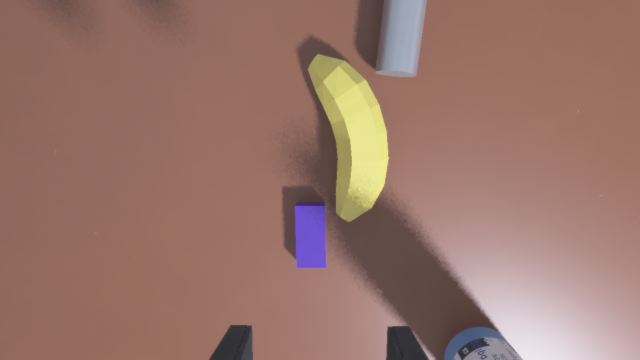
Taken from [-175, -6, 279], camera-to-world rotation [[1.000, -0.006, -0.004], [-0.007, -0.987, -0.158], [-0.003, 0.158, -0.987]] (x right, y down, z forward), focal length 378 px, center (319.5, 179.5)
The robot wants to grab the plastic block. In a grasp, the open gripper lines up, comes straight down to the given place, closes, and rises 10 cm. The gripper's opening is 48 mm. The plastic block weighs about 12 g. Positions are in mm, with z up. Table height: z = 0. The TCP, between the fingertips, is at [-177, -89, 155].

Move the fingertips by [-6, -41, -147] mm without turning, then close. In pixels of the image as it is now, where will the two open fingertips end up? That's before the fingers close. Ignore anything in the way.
[281, 284] and [344, 285]

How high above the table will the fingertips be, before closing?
8 mm

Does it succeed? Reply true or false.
false

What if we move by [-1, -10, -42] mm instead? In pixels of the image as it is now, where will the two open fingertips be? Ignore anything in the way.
[268, 318] and [369, 319]

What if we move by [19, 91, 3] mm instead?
[300, 93] and [453, 94]

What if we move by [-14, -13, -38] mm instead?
[237, 328] and [340, 329]

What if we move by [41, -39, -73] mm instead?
[349, 336] and [434, 337]

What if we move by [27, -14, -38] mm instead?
[325, 329] and [428, 329]
